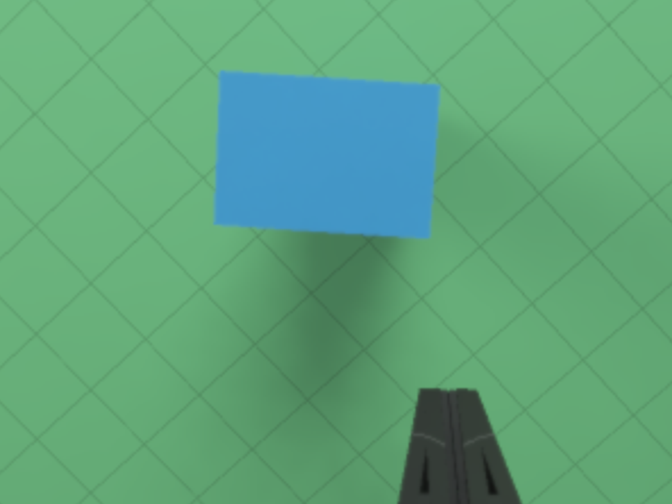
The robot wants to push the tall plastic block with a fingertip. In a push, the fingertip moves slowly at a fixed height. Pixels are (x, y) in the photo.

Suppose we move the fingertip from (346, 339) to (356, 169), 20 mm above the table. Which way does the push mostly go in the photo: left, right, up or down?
up

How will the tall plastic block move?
It slides along with almost no turn.
